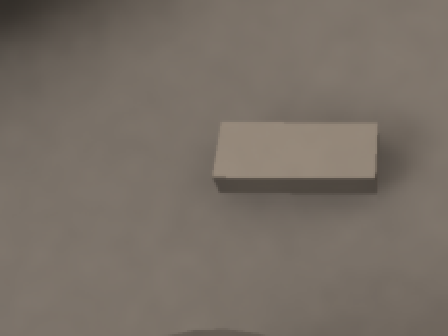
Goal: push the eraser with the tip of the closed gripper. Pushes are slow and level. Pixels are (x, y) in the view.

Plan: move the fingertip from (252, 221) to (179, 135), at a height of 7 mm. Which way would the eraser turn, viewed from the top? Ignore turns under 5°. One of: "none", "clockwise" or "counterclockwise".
clockwise
